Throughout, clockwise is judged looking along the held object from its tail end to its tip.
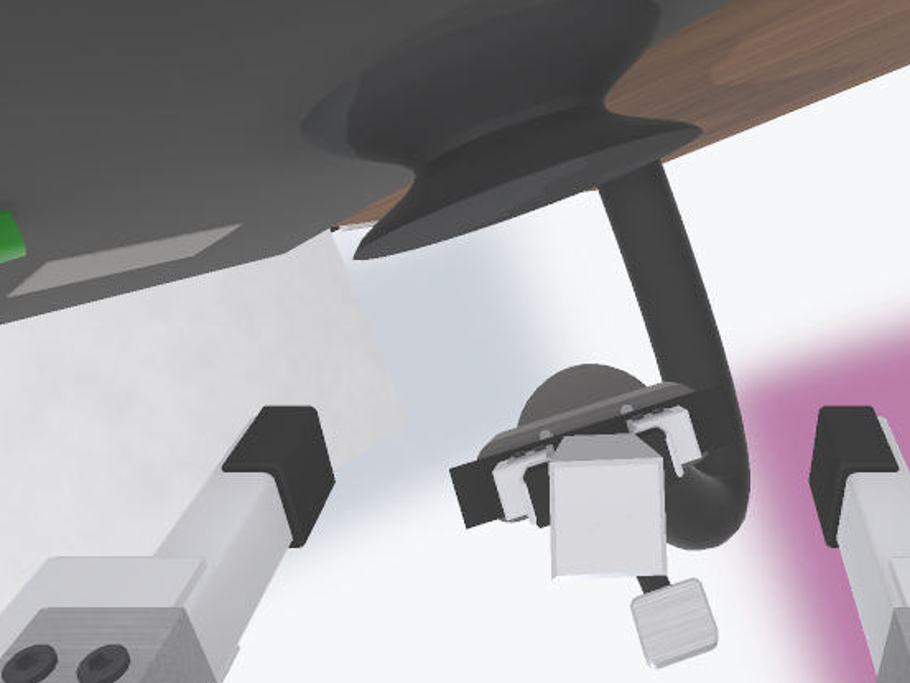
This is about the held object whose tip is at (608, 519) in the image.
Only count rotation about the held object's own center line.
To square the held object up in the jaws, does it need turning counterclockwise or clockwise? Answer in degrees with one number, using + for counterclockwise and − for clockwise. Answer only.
-15
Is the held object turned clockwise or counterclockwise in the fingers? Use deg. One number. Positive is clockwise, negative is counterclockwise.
-15
